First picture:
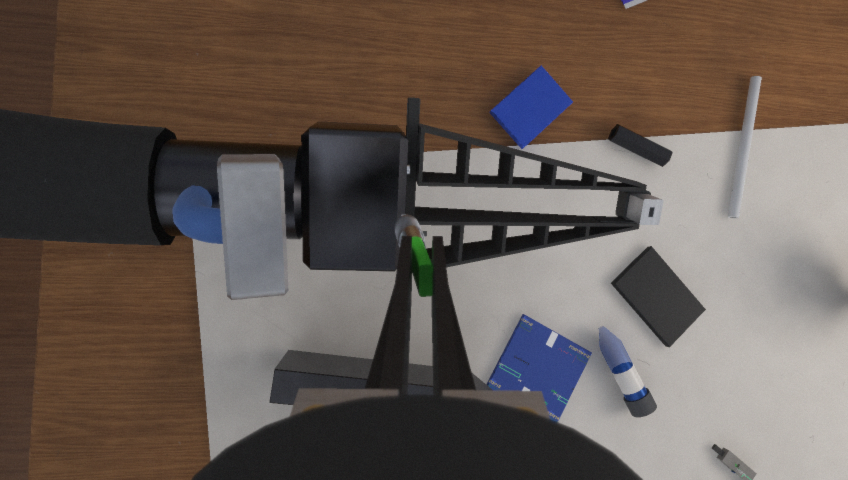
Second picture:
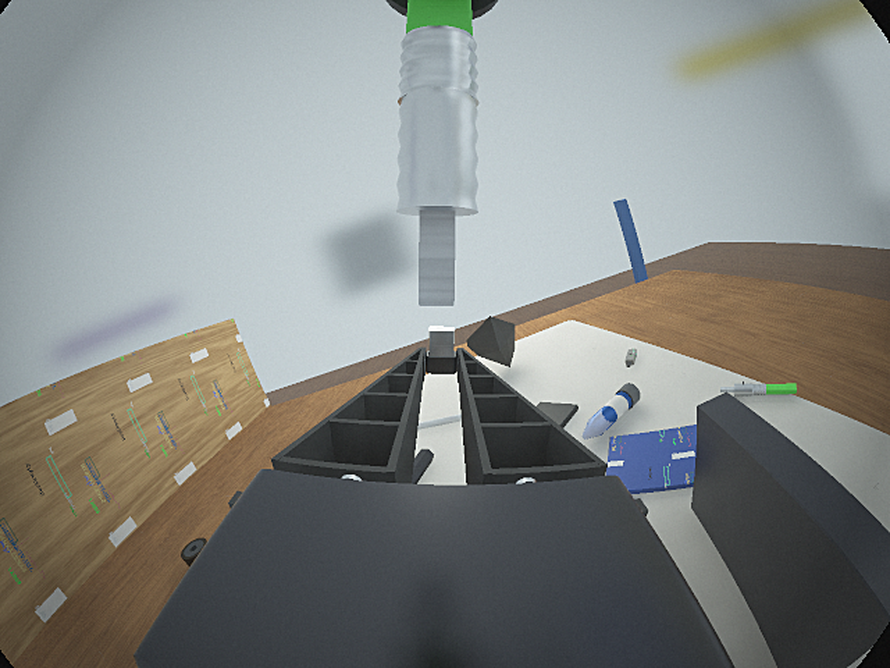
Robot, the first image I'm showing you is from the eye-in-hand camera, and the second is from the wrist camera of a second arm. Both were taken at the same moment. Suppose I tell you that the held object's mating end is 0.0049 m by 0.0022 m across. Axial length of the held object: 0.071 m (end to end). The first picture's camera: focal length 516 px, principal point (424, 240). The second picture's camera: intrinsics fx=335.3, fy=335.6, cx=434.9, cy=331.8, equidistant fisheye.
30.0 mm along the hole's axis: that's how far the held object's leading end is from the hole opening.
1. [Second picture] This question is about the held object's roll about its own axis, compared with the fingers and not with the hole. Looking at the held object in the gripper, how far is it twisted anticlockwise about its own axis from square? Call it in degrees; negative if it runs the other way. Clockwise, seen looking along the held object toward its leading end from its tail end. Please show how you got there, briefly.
Across its leading end, its midline runs from (418, 305) to (453, 305)
Square in the fingers, that would run from (418, 305) to (453, 305)
So it's rolled about 0°
=> 0
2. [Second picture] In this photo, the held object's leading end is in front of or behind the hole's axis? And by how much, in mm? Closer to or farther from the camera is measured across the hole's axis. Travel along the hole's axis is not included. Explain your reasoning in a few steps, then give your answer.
The second picture: leading end at (436, 305), hole at (441, 328)
The first picture: leading end at (404, 220), hole at (651, 212)
Let g be the gap along the axis, d the offset away from the second picture's camera, and s the offset to the right in the second picture
s ≈ -1.3 mm
In the second picture it looks 3.3 mm out along the axis: 0.98 g + 0.2 d = 3.3
In the first picture it looks -86.8 mm out along the axis: 0.56 g + 0.78 d + 0.29 s = -86.8
Solving: g = 30.4 mm, d = -132.7 mm
=> In front, 132.7 mm
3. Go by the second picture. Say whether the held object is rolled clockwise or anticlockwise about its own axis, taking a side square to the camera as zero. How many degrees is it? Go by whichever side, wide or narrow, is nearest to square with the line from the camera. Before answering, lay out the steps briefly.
Across its leading end, its midline runs from (418, 305) to (453, 305)
Square to the camera, that would run from (418, 304) to (453, 305)
So it's rolled about 2° anticlockwise
=> Anticlockwise, 2 degrees
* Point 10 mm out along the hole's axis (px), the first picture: (662, 217)
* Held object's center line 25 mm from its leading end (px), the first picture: (410, 236)
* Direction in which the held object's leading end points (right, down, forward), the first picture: [-0.13, -0.29, 0.95]
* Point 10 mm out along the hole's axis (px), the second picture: (442, 310)
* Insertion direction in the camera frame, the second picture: [-0.01, 0.98, 0.21]
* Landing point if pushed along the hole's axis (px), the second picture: (434, 481)
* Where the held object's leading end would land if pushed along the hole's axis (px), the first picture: (398, 204)
